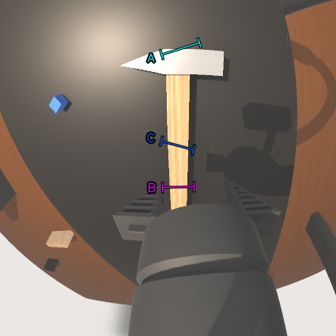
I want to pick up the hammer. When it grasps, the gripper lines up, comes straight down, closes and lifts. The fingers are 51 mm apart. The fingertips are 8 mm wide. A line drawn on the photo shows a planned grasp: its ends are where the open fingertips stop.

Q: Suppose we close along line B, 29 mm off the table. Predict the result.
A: The fingers miss it, and close on air.
